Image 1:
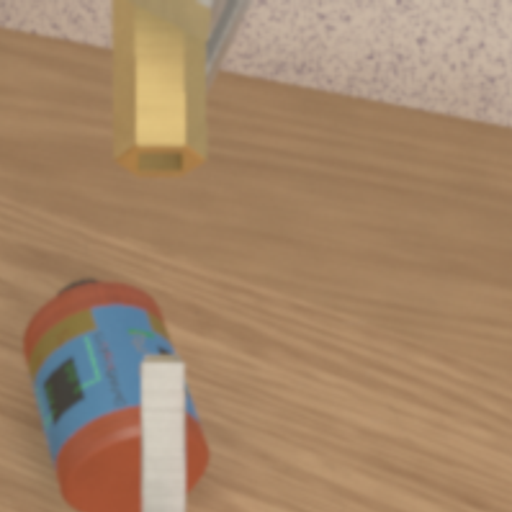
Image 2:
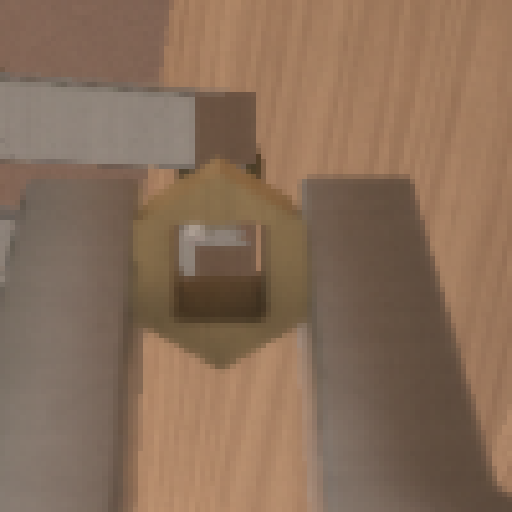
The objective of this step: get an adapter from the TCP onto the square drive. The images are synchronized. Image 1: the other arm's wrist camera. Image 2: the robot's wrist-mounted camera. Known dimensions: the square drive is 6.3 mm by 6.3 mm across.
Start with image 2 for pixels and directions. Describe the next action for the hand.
It's lined up and straight, so guide it straight on.
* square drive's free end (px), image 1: [162, 357]
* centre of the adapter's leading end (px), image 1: [160, 162]
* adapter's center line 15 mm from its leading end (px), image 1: [159, 56]
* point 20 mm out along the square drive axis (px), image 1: [160, 219]
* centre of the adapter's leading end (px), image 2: [220, 237]
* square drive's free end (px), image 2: [219, 214]
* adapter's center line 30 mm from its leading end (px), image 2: [220, 271]
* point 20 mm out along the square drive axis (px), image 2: [220, 229]
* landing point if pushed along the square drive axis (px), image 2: [219, 214]
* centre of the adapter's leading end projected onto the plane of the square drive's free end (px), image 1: [162, 357]
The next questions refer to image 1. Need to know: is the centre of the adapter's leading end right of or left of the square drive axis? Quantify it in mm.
0.0 mm
